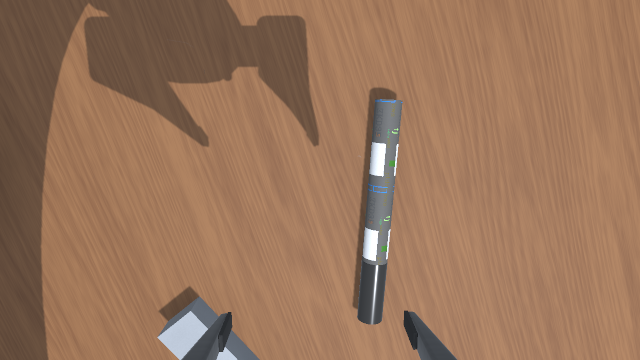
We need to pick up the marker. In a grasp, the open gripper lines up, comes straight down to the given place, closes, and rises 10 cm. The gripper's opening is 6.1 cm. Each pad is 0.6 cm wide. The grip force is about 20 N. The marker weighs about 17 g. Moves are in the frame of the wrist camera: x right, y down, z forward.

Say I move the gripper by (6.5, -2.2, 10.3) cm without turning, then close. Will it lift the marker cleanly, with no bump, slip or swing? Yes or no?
No

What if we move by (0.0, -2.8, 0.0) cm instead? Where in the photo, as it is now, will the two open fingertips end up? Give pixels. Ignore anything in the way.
(232, 240) and (403, 238)

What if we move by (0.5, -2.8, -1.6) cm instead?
(237, 247) and (430, 245)

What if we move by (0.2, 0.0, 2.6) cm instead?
(251, 297) and (395, 296)
